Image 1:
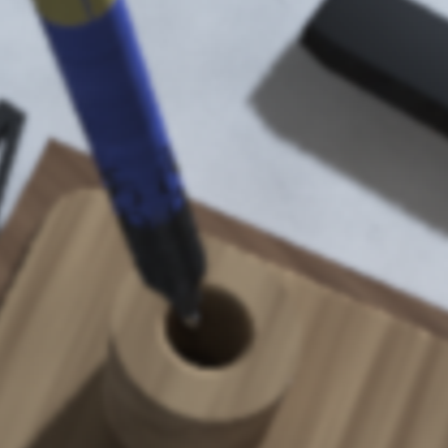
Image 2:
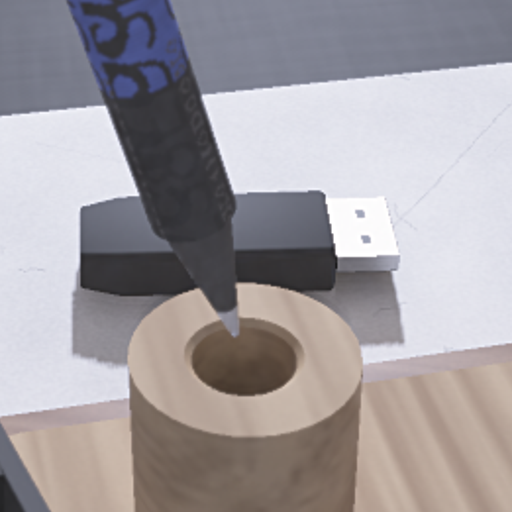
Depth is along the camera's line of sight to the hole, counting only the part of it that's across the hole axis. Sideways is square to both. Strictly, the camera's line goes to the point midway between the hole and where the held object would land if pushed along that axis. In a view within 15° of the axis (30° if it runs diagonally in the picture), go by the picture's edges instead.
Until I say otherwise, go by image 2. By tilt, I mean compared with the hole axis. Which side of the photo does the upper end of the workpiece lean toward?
The left.
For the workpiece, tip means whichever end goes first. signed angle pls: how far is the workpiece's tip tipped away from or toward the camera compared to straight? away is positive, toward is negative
+4°
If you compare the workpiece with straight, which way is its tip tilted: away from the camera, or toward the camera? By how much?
Away from the camera, 4 degrees
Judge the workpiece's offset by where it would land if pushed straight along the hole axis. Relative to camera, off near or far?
Near
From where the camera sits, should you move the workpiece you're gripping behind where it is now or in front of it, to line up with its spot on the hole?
Behind
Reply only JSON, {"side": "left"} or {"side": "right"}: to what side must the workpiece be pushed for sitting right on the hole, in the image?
{"side": "right"}
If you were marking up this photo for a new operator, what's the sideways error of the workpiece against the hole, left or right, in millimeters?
Left, 1 mm
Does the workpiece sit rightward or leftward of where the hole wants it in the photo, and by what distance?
Leftward, 1 mm
